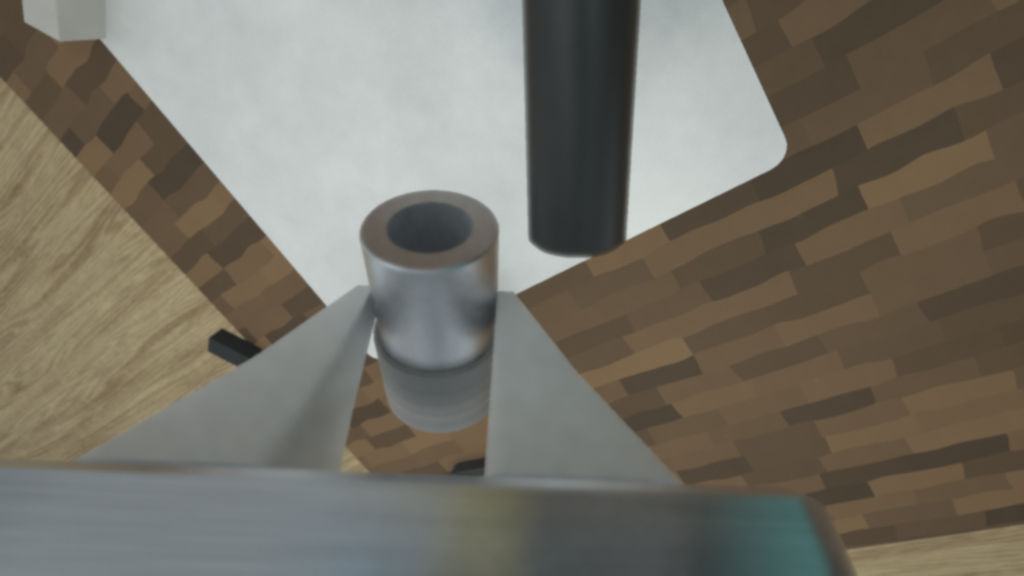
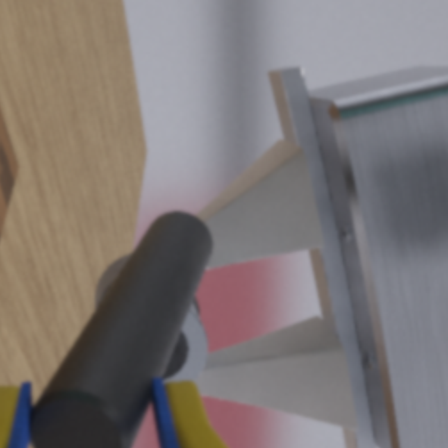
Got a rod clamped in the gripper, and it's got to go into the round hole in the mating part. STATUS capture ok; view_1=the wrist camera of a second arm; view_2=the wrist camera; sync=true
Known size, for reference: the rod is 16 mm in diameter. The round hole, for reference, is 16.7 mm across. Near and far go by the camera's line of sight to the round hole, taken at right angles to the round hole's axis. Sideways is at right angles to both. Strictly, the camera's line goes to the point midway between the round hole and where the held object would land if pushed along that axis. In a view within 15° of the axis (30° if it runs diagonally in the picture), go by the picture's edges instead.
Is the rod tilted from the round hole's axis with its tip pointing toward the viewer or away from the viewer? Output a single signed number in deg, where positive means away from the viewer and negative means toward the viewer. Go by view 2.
-3
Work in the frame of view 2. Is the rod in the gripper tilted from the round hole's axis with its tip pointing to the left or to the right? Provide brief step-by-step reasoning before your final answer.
Tip at [179, 242]
50 mm back along its center line: [131, 335]
If it were straight, that would be at [209, 296]
The difference has a component of 86.8 px to the left
At about 5.6 px/mm, that's 86.8 / 5.6 = 15.5 mm
Its tail end leans asin(15.5 / 50) = 18° that way, so its tip points to the right
So: Right
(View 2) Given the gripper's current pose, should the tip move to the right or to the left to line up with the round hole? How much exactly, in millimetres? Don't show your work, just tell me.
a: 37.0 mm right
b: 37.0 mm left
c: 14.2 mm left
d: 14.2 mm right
c
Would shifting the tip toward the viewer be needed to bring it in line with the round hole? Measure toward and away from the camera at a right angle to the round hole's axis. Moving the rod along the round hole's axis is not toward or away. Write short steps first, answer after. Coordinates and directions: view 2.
View 2: tip at [179, 242], round hole at [155, 350]
View 1: tip at [576, 242], round hole at [430, 226]
Let g be the gap along the axis, d the offset away from view 2's camera, and s the offset to the right in view 2
s ≈ 14.2 mm
In view 2 it looks -23.1 mm out along the axis: 0.32 g + 0.94 d - 0.1 s = -23.1
In view 1 it looks -4.3 mm out along the axis: 0.81 g + 0.06 d - 0.58 s = -4.3
Solving: g = 6.7 mm, d = -25.4 mm
So: No
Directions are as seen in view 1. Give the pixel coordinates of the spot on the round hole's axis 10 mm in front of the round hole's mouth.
[426, 180]
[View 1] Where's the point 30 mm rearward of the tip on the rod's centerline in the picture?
[580, 41]
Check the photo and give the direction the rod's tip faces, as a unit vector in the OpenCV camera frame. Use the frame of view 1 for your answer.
[0.04, 0.91, 0.42]
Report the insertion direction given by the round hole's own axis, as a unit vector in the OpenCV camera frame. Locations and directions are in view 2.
[0.00, -0.28, 0.96]
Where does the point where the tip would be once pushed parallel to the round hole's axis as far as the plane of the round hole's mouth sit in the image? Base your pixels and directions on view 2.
[176, 236]
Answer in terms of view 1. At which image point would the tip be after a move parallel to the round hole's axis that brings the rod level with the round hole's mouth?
[571, 272]
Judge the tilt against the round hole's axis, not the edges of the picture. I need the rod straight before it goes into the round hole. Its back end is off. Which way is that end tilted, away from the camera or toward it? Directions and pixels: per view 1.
Away from the camera.
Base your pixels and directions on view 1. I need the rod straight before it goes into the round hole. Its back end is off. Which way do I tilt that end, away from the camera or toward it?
Toward the camera.
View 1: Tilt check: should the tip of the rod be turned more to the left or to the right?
left
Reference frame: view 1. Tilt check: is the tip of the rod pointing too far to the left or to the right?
right
